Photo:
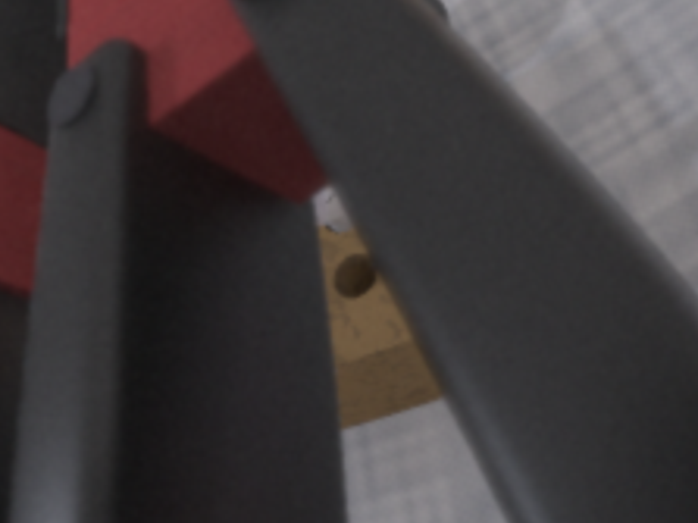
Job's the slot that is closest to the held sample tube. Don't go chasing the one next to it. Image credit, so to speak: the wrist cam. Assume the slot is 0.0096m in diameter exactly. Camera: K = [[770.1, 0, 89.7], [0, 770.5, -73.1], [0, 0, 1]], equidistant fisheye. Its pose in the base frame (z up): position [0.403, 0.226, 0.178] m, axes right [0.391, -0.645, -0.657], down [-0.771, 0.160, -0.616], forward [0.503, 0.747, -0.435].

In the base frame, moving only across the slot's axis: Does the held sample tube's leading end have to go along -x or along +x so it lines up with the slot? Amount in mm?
5 mm -x

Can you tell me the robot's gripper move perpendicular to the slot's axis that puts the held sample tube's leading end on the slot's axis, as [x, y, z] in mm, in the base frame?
[-4.9, -0.5, 0.0]

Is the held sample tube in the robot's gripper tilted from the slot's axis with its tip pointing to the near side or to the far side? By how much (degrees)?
Unclear from this view: probably between 16 degrees to the near side and 18 degrees to the far side. A closer look or another angle would help.

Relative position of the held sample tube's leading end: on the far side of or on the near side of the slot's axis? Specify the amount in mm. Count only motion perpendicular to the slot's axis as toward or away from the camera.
3 mm to the far side

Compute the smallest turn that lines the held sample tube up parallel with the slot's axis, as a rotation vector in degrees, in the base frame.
[-6, -4, 0]

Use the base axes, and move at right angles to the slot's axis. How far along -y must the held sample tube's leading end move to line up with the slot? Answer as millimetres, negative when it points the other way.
0

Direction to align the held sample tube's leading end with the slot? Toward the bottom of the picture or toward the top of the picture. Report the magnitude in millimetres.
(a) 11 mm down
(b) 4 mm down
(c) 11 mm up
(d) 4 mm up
b

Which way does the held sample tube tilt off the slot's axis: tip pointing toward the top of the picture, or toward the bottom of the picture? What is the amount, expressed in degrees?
Unclear from this view: probably between 0 degrees and 34 degrees down. I'd look again from closer, or from another side.

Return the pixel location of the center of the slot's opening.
(355, 275)

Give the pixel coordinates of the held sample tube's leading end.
(320, 221)

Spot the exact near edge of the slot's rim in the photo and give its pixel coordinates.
(371, 288)

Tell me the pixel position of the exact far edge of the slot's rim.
(339, 263)

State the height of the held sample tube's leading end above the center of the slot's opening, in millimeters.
17

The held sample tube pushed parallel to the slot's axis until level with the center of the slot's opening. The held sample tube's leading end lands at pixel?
(360, 252)

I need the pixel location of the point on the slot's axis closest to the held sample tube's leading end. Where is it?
(314, 246)
